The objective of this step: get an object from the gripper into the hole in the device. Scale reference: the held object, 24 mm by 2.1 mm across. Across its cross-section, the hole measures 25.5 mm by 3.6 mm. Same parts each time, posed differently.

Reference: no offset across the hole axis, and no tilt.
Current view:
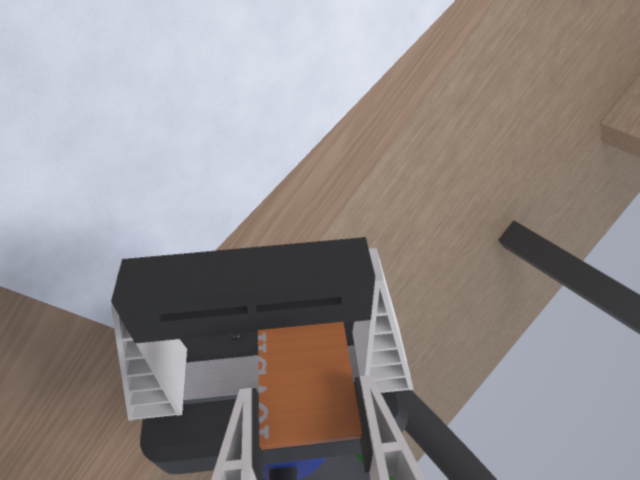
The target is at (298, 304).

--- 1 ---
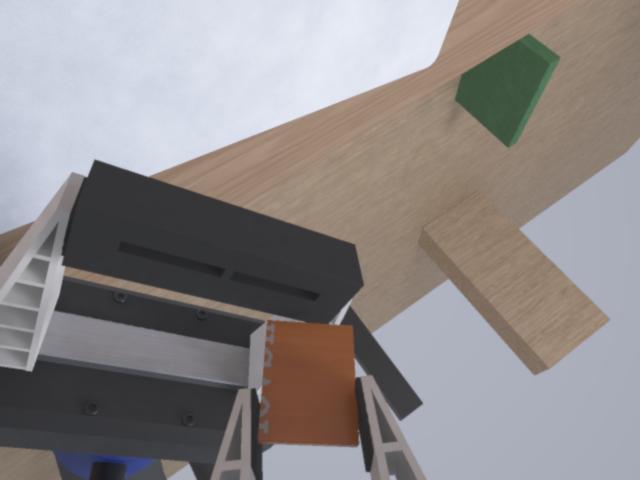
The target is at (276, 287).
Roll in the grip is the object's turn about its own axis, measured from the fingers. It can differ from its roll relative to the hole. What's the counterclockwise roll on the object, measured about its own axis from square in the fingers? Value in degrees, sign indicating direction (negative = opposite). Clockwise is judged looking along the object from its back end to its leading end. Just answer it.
-9.1
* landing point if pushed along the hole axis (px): (308, 308)

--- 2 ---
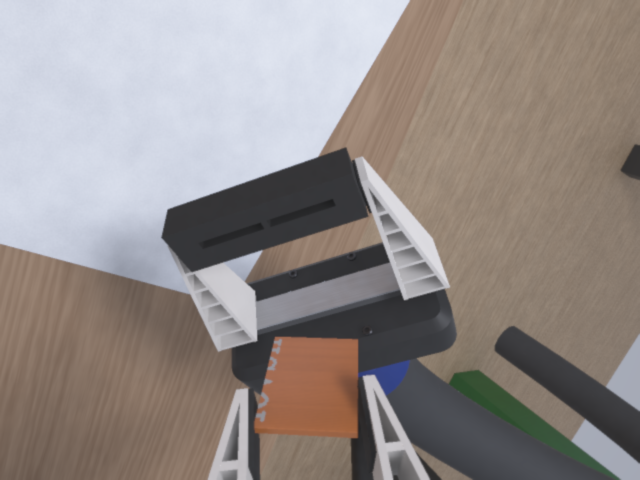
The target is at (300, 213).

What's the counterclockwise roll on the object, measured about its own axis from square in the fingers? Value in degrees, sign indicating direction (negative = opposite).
-1.6
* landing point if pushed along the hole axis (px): (305, 222)

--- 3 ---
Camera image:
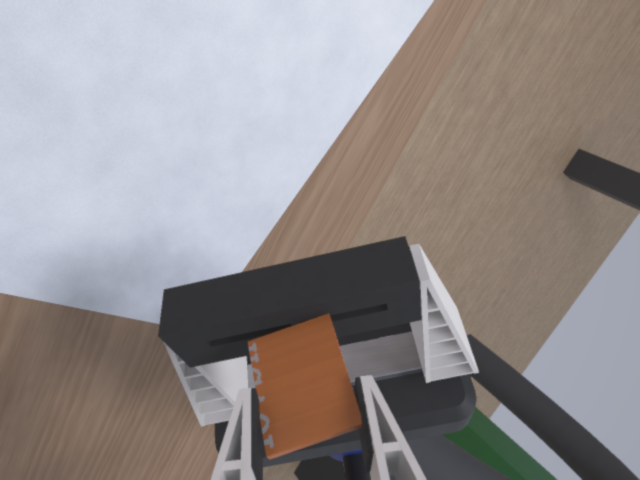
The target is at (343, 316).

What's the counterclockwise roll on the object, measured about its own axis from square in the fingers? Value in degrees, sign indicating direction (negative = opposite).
+12.2
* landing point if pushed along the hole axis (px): (288, 323)

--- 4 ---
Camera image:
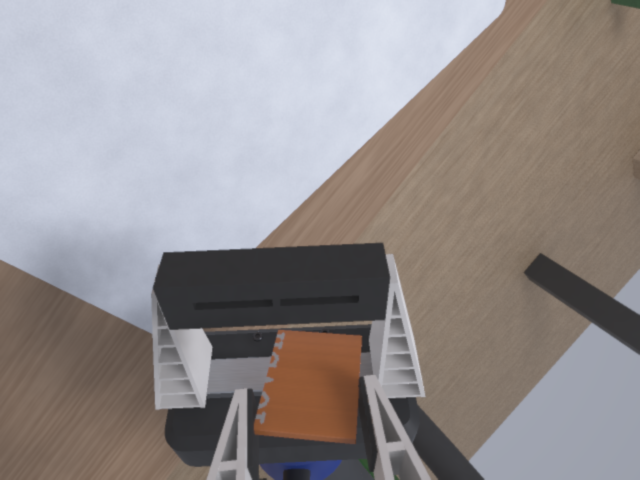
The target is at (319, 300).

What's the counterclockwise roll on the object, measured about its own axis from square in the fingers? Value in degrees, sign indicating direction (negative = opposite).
-1.2
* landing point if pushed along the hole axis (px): (317, 290)

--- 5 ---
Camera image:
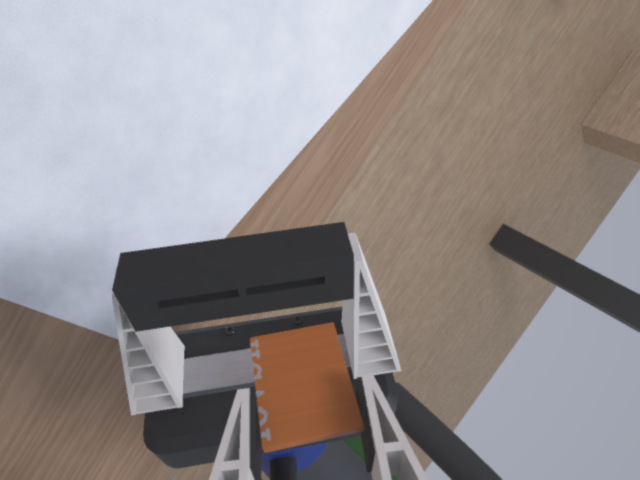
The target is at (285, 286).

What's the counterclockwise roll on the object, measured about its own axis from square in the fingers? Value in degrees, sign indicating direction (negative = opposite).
+0.2
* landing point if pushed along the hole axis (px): (285, 279)
